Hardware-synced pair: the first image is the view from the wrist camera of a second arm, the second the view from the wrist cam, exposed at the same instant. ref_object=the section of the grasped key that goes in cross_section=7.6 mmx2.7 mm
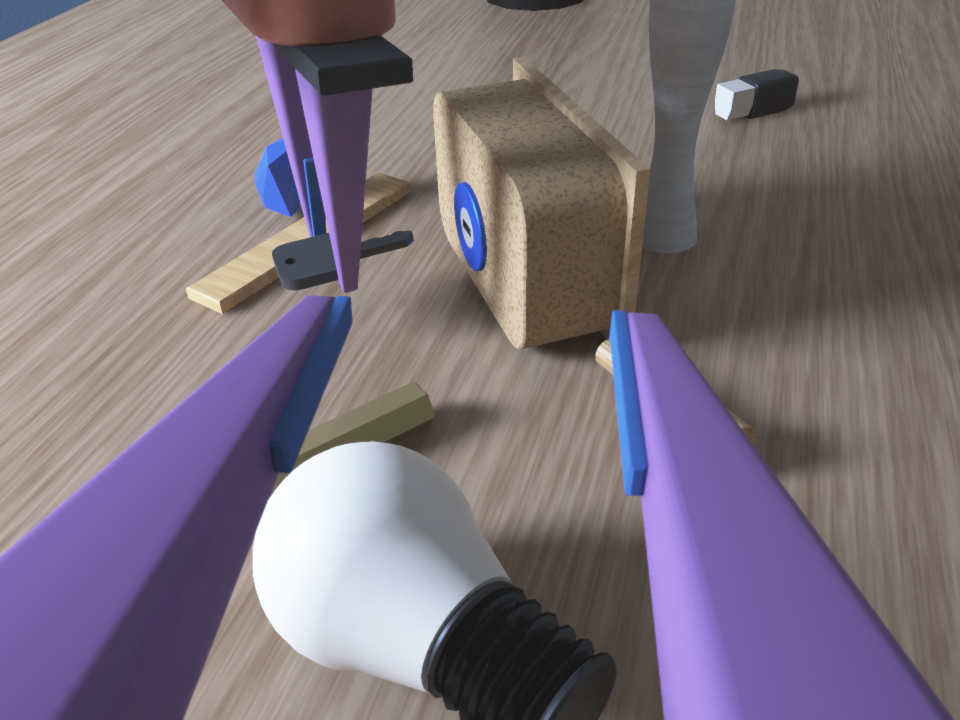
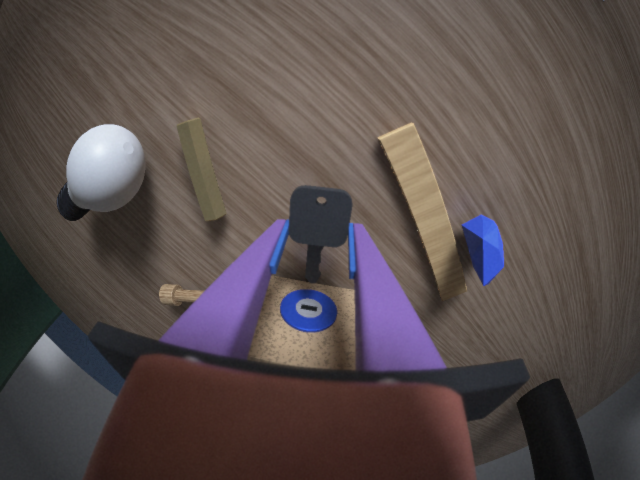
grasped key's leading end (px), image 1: [412, 235]
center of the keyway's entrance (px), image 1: [467, 227]
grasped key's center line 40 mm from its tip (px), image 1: [291, 266]
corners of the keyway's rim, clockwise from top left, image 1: [462, 217], [470, 229], [471, 238], [463, 226]
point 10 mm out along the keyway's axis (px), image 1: [438, 233]
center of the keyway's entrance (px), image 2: [309, 307]
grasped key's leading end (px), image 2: [313, 281]
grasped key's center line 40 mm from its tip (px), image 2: [321, 199]
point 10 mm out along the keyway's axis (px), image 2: [311, 293]
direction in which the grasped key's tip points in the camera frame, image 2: [-0.10, 0.88, 0.47]
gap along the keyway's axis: 19 mm
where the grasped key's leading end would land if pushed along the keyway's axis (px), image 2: [308, 309]
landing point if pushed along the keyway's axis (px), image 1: [466, 225]
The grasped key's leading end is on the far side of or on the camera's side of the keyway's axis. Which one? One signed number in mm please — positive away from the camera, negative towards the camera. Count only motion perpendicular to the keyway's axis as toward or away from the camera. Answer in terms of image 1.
-1
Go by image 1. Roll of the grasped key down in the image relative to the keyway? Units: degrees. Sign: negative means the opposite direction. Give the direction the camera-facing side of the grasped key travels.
-1.8
